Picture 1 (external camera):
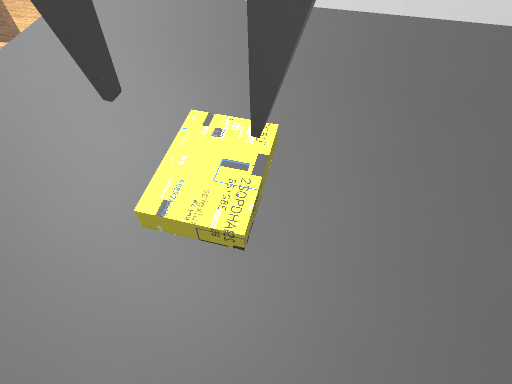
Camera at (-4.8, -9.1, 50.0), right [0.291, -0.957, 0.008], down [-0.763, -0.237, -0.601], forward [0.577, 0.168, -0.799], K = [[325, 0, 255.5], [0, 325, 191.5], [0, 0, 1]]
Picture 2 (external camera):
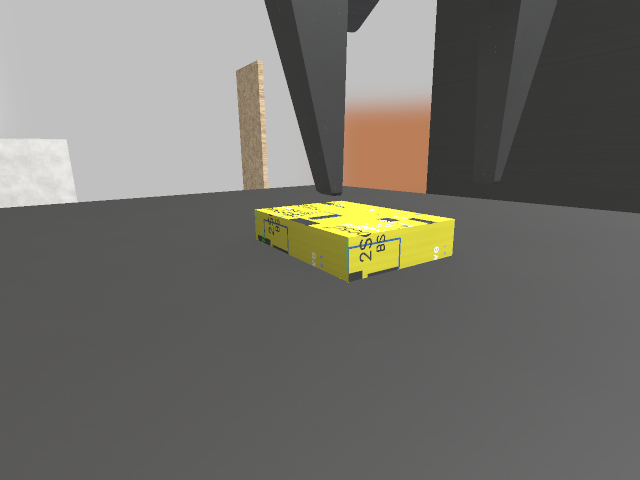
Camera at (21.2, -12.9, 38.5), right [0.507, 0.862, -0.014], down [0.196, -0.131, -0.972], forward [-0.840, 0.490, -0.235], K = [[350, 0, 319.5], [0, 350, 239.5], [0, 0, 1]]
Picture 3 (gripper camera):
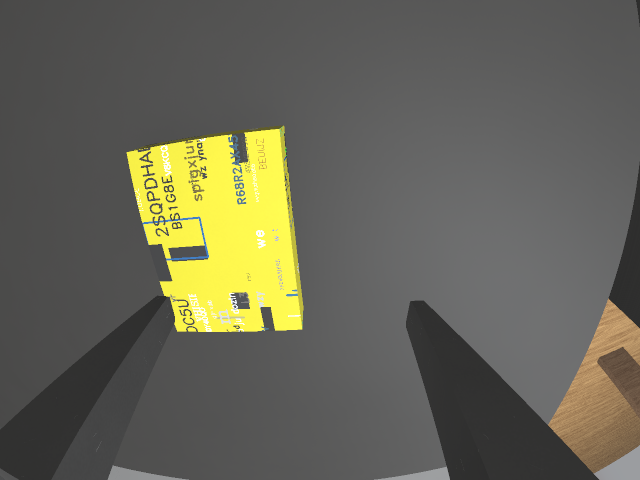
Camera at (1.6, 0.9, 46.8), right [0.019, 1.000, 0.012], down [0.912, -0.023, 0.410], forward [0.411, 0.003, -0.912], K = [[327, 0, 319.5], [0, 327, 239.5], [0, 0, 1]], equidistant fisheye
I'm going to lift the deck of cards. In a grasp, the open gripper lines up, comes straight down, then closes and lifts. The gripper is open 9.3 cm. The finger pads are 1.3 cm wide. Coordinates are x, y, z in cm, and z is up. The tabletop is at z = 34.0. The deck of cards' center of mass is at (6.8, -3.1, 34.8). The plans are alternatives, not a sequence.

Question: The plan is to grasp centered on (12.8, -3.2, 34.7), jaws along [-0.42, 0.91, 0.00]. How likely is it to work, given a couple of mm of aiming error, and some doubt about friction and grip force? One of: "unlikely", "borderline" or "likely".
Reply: unlikely

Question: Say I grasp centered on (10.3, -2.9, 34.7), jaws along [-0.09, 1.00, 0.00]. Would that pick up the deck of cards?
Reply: Yes

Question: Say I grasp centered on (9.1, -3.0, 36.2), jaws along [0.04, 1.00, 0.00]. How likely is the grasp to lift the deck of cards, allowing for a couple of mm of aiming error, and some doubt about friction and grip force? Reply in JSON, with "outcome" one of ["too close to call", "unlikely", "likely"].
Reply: {"outcome": "unlikely"}
